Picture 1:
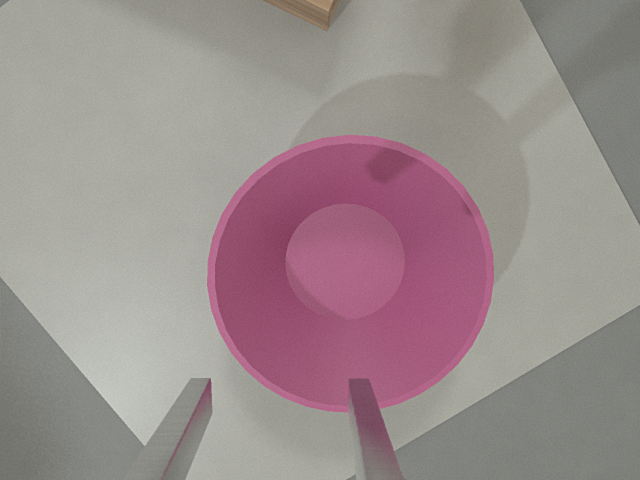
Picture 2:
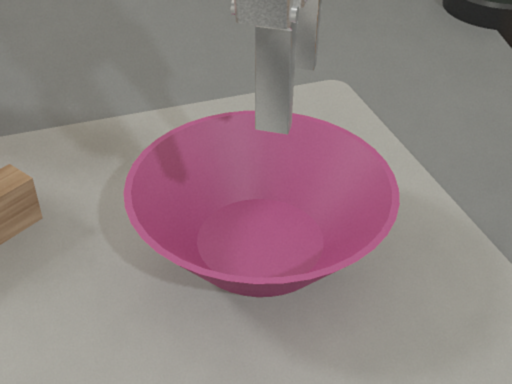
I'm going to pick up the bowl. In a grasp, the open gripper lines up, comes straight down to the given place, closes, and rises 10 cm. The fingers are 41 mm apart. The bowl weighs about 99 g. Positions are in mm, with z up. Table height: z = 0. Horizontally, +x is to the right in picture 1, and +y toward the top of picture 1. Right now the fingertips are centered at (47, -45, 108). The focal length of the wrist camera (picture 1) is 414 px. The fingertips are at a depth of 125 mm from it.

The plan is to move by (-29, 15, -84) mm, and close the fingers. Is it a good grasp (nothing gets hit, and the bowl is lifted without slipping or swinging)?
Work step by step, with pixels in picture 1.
Open fingertips: (193, 275) and (276, 275)
Their height above the table: 24 mm
Way in: clear.
The fingers overlap it by 17 mm from their tips.
Width at the pads: 17 mm
Once gripped, the pads press on it about 20° from head-on.
Weight: about 99 g
Center of mass: (347, 269), 58 mm horizontally from the middle of where it's gripped
That's more twist than the pads can resist.
Answer: No.

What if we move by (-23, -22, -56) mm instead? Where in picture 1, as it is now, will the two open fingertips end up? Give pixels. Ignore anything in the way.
(192, 371) and (284, 371)

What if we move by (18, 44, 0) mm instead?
(267, 252) and (413, 252)
